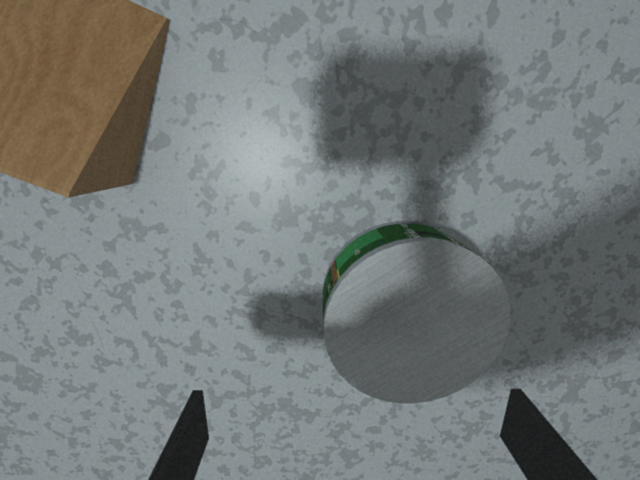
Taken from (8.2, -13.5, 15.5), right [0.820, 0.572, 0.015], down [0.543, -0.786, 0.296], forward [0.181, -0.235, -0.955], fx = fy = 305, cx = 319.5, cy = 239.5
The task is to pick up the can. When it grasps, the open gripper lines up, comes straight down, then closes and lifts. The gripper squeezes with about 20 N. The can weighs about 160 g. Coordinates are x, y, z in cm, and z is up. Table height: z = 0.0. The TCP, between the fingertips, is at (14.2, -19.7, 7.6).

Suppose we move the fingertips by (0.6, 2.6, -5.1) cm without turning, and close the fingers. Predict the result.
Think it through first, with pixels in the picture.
Open fingertips: (281, 292) and (489, 292)
Their height above the table: 2.5 cm
Way in: a finger hits the can at (508, 301).
Answer: A finger hits the can on the way in.

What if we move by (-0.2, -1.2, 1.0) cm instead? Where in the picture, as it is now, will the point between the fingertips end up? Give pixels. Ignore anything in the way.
(331, 463)

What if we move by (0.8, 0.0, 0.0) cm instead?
(375, 423)
